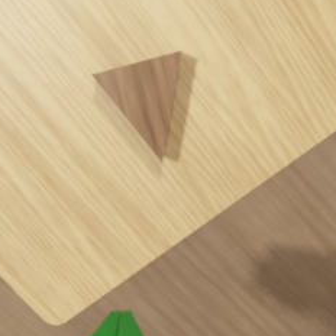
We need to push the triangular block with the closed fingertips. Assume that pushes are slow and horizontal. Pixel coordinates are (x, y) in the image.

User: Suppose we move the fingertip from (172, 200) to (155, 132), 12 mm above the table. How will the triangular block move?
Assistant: It slides along with almost no turn.
